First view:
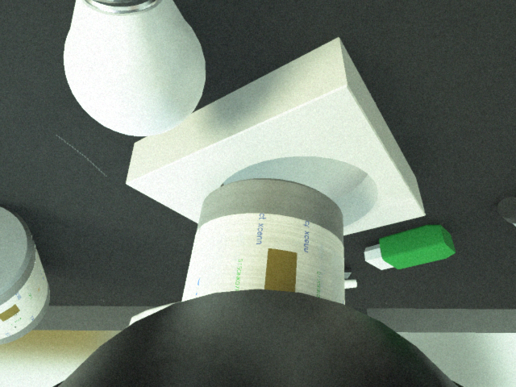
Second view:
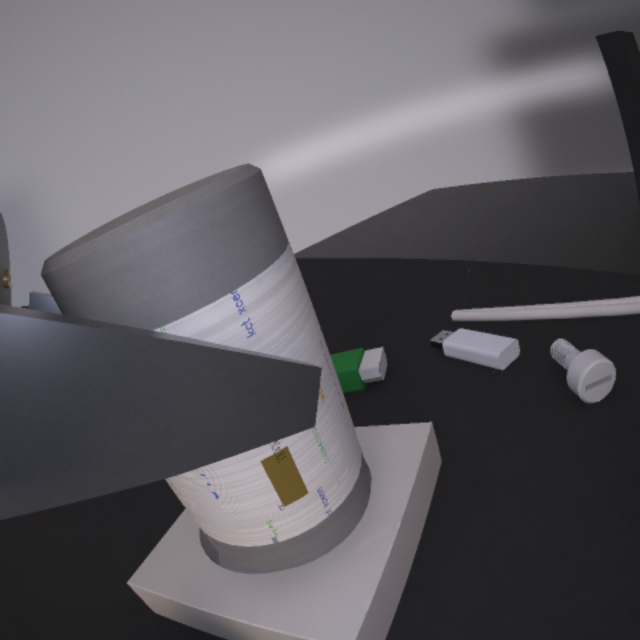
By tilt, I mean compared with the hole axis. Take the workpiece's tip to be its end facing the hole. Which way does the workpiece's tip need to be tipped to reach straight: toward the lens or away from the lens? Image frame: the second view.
Toward the lens, by 6°.
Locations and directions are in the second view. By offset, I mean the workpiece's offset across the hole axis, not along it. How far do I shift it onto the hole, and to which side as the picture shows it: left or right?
1.5 mm to the left
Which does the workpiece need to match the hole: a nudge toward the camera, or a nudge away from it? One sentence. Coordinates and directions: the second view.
It needs a nudge away from the camera.
